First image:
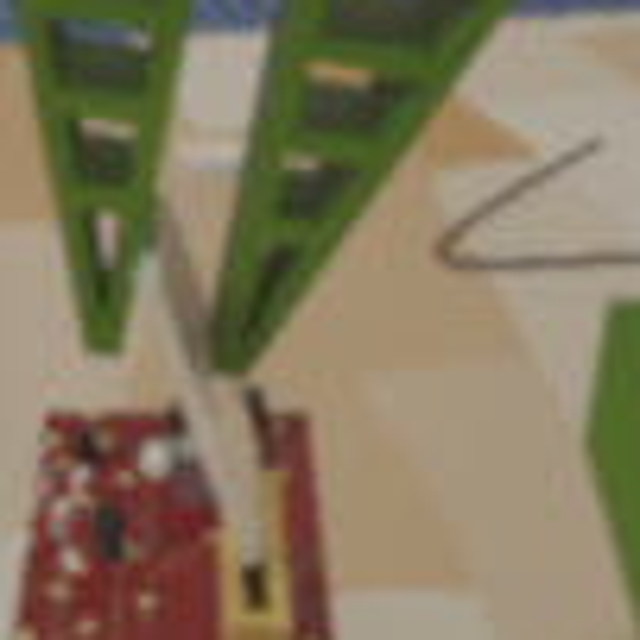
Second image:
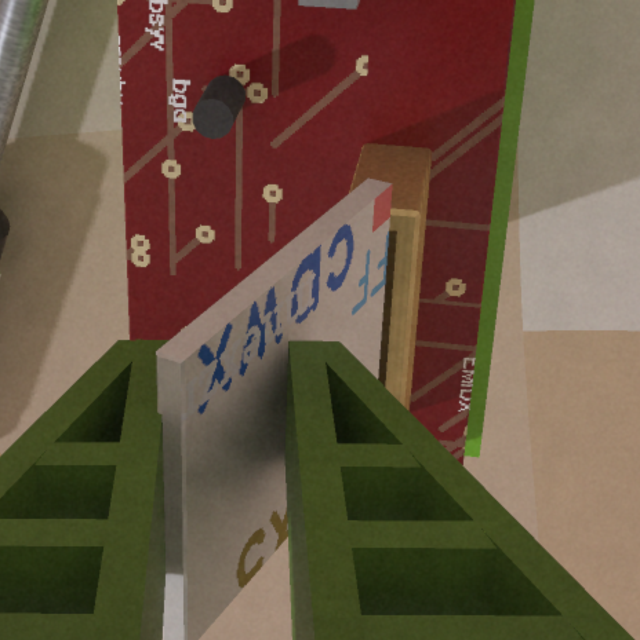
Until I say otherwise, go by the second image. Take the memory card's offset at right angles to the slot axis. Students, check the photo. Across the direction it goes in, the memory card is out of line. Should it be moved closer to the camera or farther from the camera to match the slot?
Farther
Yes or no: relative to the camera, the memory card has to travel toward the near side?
No
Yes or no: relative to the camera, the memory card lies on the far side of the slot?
No
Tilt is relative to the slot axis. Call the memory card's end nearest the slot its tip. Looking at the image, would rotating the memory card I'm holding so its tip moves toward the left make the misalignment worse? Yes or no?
No
